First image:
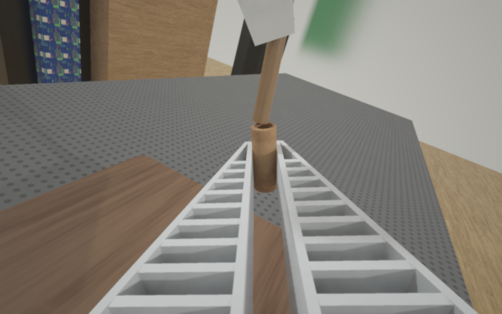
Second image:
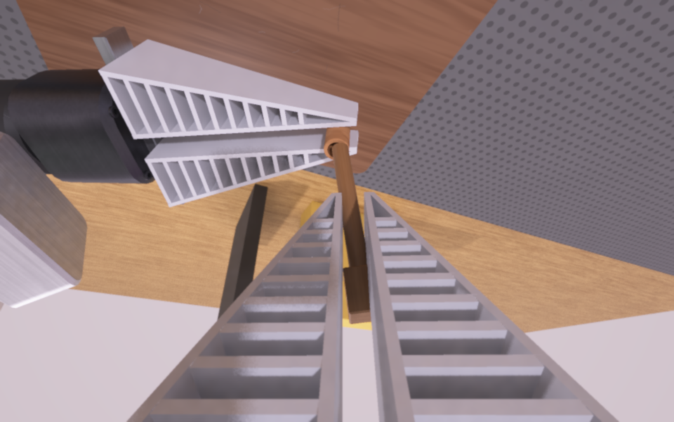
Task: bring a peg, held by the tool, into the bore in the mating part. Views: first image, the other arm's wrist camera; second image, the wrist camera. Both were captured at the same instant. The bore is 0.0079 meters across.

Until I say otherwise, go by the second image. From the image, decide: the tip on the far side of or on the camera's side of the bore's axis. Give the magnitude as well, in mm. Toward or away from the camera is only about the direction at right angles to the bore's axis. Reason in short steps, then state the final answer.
The second image: tip at x=340, y=148, bore at x=336, y=150
The first image: tip at x=259, y=121, bore at x=263, y=125
Let g be the gap along the axis, d the offset away from the second image's camera, and s the offset to the right in the second image
s ≈ 1.5 mm
In the second image it looks -0.8 mm out along the axis: 0.54 g + 0.84 d - 0.01 s = -0.8
In the first image it looks 1.6 mm out along the axis: 0.94 g - 0.04 d + 0.34 s = 1.6
Solving: g = 1.1 mm, d = -1.6 mm
Answer: camera's side, 1.6 mm
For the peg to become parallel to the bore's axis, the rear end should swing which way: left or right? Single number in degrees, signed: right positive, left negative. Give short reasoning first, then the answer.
Tip at x=340, y=148
50 mm back along its center line: x=357, y=253
If it were straight, that would be at x=332, y=234
The difference has a component of 27.5 px right
At about 3.03 px/mm, that's 27.5 / 3.03 = 9.1 mm
Its rear end leans asin(9.1 / 50) = 10° that way, so its tip points left
Answer: -10
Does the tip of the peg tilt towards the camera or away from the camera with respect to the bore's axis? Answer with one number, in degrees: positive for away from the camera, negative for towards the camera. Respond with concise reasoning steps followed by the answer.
If it were straight, the peg would be seen about 33° from end-on
It's seen about 46° from end-on
Its rear end leans 46 - 33 = 13° away from the camera, so its tip points towards the camera
Answer: -13
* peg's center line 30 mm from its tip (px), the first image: x=275, y=47
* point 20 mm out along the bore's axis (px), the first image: x=262, y=77
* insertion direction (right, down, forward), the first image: [0.05, 0.89, 0.46]
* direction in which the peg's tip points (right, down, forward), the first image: [-0.18, 0.93, 0.32]
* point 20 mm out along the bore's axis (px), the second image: x=333, y=178
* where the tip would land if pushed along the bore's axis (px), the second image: x=340, y=147
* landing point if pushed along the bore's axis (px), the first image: x=260, y=124
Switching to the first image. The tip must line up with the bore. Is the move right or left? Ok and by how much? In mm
right, 1.5 mm
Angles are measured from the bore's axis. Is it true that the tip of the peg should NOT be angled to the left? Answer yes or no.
yes
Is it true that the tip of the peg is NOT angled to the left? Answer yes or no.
no
